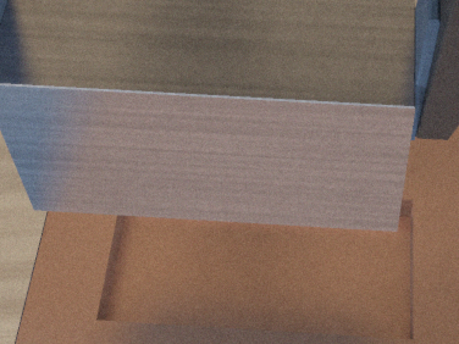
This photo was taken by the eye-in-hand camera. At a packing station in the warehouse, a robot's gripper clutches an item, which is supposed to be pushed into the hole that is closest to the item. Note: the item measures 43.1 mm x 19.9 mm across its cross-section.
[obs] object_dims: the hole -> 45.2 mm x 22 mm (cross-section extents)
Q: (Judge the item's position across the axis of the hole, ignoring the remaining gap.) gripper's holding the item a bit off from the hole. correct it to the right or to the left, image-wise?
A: to the right

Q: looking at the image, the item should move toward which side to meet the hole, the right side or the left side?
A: the right side

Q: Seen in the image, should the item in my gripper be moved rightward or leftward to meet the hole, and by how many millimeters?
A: Rightward, 3.6 mm
